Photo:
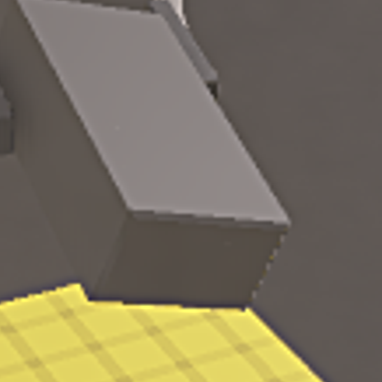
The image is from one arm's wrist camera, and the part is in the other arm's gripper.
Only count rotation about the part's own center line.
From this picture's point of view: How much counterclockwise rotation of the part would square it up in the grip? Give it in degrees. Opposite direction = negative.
18
